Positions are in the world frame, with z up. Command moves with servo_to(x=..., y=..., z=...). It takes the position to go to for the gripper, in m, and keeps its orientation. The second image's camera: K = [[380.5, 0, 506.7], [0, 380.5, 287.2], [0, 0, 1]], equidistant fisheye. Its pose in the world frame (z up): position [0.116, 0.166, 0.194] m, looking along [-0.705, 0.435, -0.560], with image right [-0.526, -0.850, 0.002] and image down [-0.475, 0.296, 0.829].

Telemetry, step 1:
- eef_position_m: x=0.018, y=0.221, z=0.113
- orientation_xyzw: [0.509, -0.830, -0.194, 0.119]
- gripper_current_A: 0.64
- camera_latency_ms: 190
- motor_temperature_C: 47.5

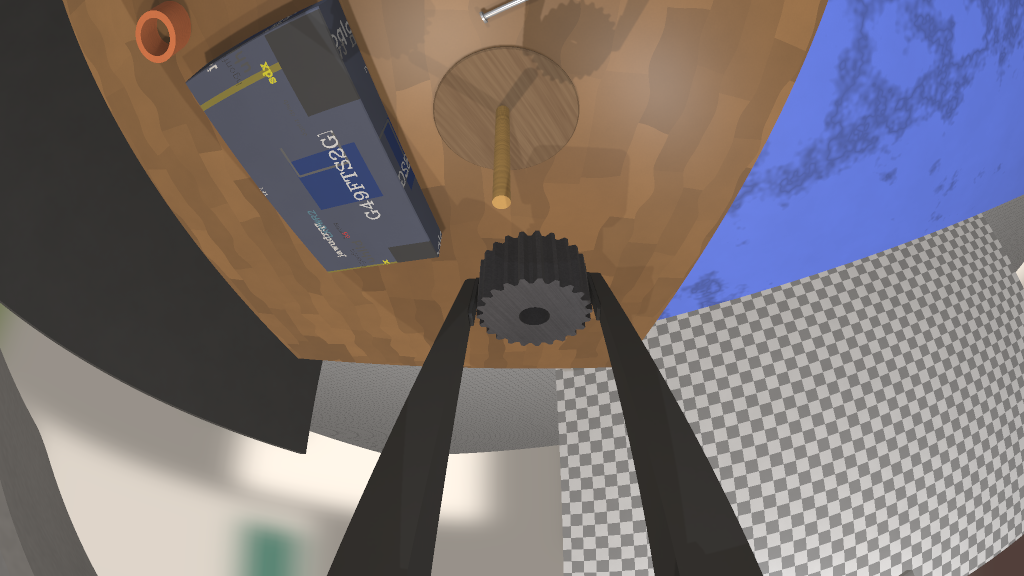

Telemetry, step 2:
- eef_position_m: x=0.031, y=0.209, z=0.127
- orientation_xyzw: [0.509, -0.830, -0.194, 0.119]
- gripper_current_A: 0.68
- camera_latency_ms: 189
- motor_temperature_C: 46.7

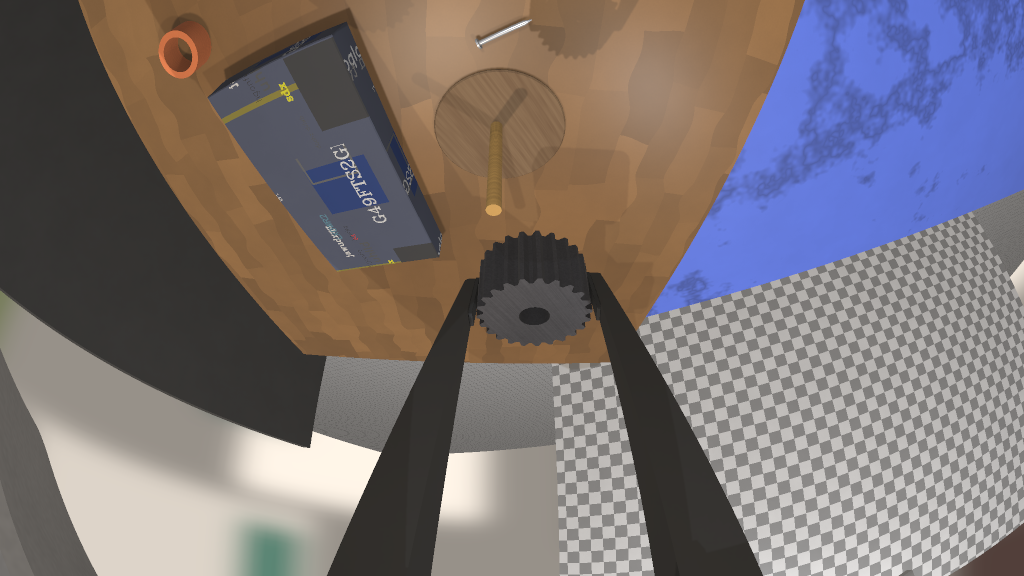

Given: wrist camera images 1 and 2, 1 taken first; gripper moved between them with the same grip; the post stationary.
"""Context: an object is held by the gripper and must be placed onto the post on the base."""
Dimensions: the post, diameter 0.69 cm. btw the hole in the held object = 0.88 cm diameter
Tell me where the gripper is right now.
x=0.031, y=0.209, z=0.127
